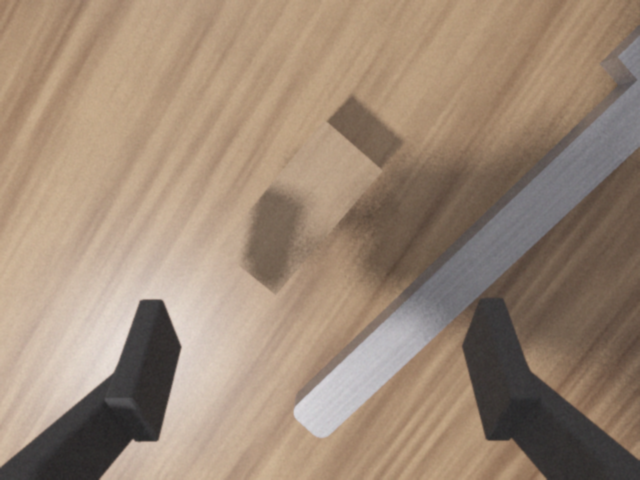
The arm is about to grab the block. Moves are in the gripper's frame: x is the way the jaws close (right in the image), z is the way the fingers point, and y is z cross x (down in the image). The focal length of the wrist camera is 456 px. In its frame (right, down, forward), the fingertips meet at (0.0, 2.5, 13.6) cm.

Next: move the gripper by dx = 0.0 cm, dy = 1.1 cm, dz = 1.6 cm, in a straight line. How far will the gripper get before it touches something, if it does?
All the way

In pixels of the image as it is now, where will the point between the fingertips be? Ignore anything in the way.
(321, 303)

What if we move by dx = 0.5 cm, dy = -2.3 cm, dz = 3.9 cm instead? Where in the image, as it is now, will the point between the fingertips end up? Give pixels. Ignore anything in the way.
(335, 182)

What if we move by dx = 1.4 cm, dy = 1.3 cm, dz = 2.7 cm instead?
(359, 280)

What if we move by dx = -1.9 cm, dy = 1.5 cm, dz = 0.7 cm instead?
(265, 332)

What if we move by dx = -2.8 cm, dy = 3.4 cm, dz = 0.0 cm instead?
(242, 379)
